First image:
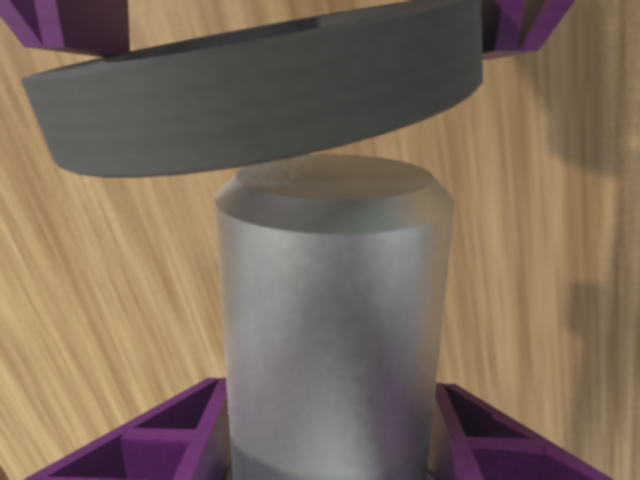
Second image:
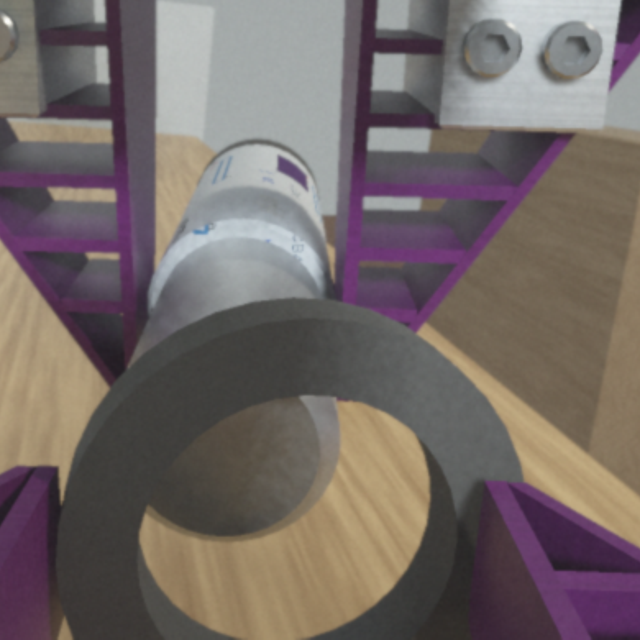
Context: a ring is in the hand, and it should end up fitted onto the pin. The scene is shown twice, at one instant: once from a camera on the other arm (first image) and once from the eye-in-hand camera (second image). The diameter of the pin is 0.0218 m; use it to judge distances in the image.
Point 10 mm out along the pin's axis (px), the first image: [336, 56]
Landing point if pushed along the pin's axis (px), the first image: [271, 167]
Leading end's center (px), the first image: [270, 107]
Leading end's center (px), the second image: [287, 508]
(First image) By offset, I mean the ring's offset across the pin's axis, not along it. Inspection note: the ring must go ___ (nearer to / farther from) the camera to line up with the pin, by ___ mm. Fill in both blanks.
Nearer to, 2.4 mm
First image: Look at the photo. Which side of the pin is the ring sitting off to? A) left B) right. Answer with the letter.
A
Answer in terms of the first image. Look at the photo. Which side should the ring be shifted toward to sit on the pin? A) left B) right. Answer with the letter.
B
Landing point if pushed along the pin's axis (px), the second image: [286, 474]
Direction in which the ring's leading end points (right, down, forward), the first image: [0.16, 0.89, 0.42]
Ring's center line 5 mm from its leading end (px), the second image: [298, 540]
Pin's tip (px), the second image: [222, 451]
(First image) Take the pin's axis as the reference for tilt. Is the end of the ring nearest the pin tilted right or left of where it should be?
right
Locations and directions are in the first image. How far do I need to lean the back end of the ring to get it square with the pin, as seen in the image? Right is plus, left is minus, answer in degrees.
10°
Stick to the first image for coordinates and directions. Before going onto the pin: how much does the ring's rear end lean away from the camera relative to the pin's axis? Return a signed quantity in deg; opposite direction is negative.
-4
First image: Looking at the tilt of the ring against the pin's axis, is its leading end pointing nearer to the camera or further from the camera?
Further
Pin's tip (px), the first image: [334, 173]
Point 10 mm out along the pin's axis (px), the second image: [213, 515]
